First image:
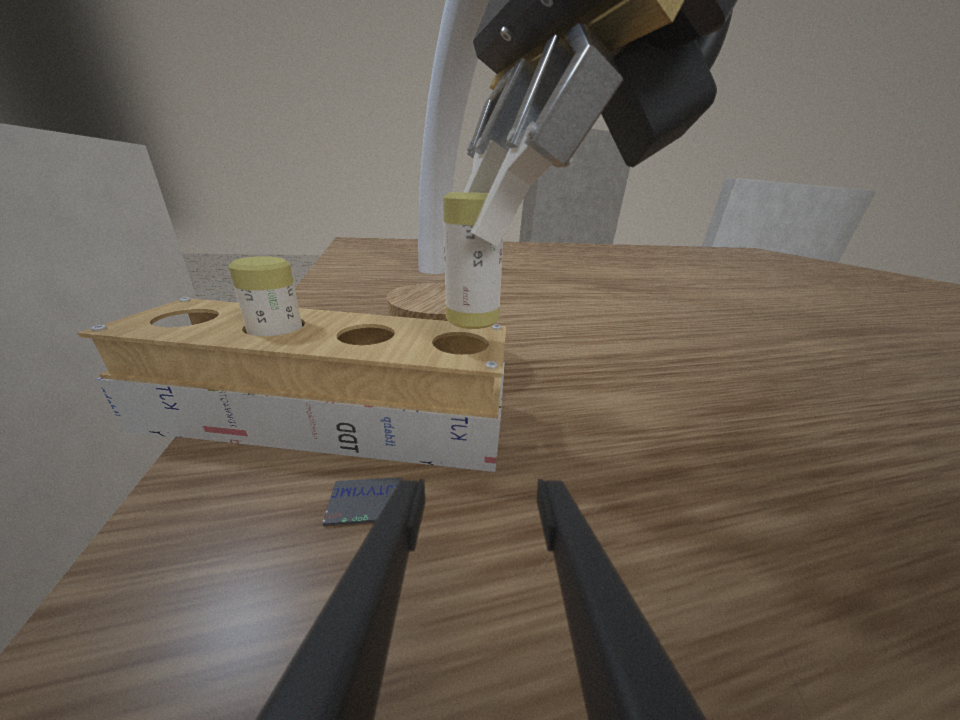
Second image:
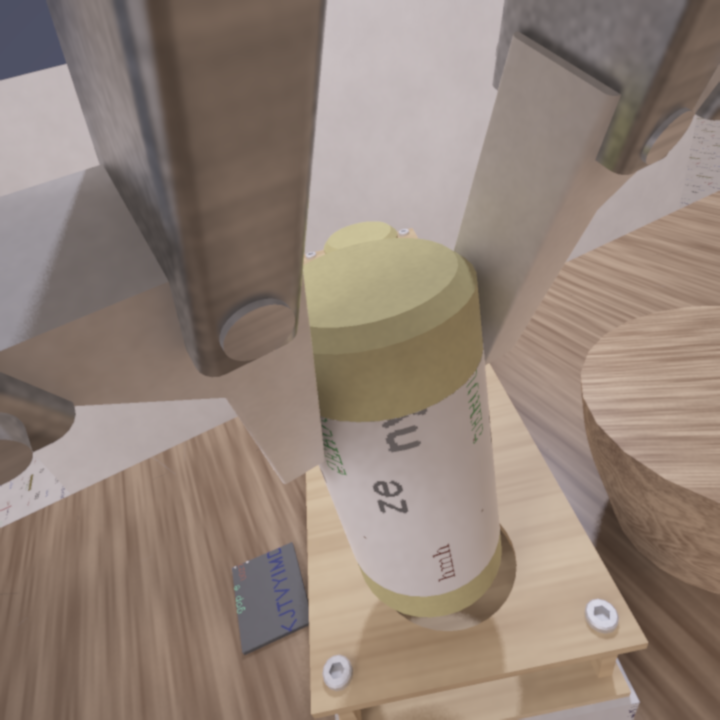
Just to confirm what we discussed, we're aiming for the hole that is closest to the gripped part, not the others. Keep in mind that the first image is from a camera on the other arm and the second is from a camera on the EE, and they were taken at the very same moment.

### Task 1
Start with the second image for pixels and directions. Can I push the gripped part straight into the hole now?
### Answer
No. Shift the gripped part 3 mm right and 6 mm away from the camera. Then push it straight in.
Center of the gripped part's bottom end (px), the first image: (472, 320)
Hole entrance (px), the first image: (460, 342)
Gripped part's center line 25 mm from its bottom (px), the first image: (473, 271)
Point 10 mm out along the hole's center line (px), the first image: (461, 324)
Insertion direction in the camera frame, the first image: [-0.06, 0.88, 0.46]
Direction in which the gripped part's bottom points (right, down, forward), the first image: [-0.02, 0.88, 0.47]
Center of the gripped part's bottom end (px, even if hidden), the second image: (429, 550)
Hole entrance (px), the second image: (443, 557)
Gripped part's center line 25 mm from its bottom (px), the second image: (407, 461)
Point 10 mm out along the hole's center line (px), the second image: (438, 530)
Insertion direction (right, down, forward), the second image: [0.21, 0.78, 0.58]
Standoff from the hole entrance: 14 mm
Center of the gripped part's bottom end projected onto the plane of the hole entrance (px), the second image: (437, 587)
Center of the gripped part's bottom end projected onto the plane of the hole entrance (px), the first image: (471, 345)
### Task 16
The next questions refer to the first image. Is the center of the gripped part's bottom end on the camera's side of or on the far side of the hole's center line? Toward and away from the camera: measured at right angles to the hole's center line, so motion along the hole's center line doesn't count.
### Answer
Camera's side
